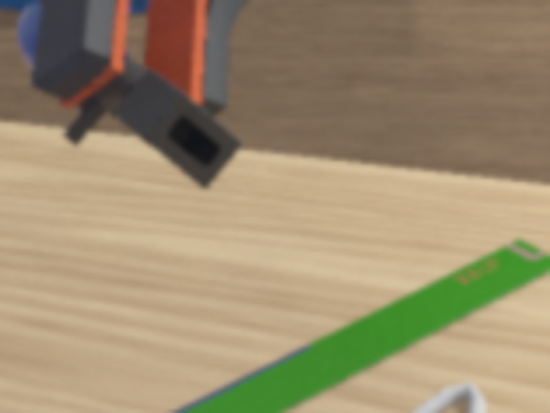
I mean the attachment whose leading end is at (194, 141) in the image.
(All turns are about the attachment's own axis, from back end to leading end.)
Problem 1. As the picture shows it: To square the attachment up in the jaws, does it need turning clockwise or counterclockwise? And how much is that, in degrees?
15.7 degrees counterclockwise
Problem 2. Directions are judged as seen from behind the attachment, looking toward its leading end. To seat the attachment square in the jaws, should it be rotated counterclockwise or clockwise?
clockwise
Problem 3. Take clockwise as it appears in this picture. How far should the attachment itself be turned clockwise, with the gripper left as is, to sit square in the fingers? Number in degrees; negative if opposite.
-15.7
